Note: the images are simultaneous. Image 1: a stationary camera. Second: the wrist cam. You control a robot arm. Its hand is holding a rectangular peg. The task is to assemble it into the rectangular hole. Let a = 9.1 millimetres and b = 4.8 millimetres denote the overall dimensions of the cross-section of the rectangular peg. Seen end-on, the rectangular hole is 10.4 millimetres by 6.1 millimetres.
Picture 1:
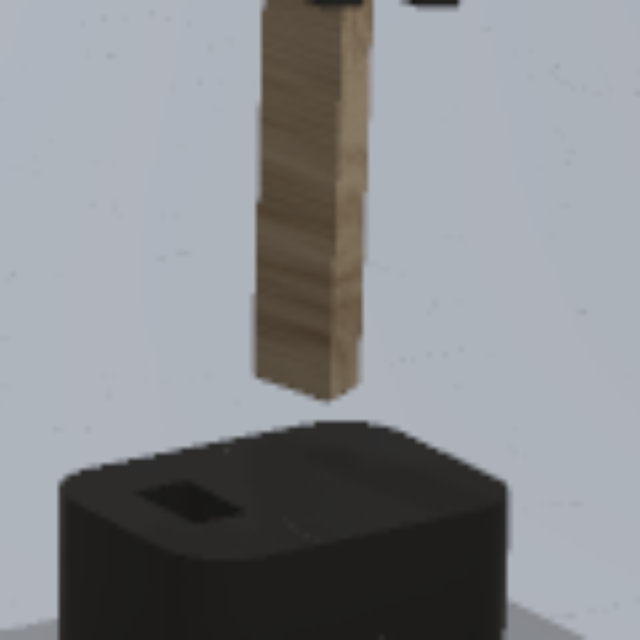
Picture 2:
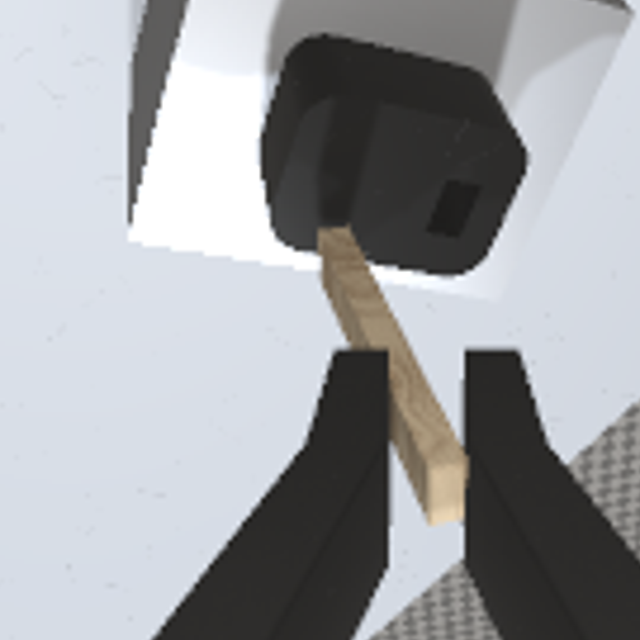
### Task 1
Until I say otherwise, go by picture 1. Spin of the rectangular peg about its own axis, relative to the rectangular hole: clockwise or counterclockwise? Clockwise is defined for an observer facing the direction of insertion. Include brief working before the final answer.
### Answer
Across its tip, its midline runs from (271,372) to (340,396)
Matched to the rectangular hole, that would run from (281,368) to (329,400)
So it's rolled about 19° counterclockwise
Final answer: counterclockwise
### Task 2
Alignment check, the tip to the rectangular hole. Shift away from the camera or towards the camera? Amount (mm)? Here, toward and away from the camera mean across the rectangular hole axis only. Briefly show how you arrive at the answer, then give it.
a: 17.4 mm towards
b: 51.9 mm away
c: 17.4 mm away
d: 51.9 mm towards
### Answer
Picture 1: tip at (305,384), rectangular hole at (191,502)
Picture 2: tip at (333,252), rectangular hole at (453,209)
Let g be the gap along the axis, d the offset away from picture 1's camera, and s the offset to the right in picture 1
s ≈ 10.6 mm
In picture 1 it looks 11.4 mm out along the axis: 0.94 g + 0.33 d = 11.4
In picture 2 it looks -19.7 mm across the axis (right is positive): -0.96 d - 0.28 s = -19.7
Solving: g = 6.0 mm, d = 17.4 mm
Final answer: a
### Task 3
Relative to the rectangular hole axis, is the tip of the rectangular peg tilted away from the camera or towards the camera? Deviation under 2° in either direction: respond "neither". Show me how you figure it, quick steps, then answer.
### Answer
Tip at (305,384)
30 mm back along its center line: (315,94)
If it were straight, that would be at (312,81)
The difference has a component of 10.9 px towards the camera
At about 2.86 px/mm, that's 10.9 / 2.86 = 3.8 mm
Its tail end leans asin(3.8 / 30) = 7° that way, so its tip points away from the camera
Final answer: away
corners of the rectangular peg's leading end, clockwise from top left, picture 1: (259,379), (283,366), (352,389), (328,403)
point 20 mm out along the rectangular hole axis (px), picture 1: (194,296)
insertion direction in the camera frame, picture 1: [-0.03, 0.95, 0.31]
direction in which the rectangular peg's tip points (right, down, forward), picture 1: [-0.04, 0.90, 0.43]
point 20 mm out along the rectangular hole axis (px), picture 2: (482,282)
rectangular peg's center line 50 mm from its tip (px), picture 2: (429,454)
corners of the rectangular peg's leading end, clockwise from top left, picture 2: (319,232), (344,228), (346,272), (322,276)
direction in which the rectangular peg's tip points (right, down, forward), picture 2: [-0.30, -0.61, 0.74]
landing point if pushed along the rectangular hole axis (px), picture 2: (328,231)
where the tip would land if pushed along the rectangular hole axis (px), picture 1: (304,443)
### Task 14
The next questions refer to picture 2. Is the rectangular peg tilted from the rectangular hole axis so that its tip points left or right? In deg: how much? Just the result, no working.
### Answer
left, 7°
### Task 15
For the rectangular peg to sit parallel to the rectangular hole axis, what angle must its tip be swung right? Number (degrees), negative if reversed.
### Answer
+7
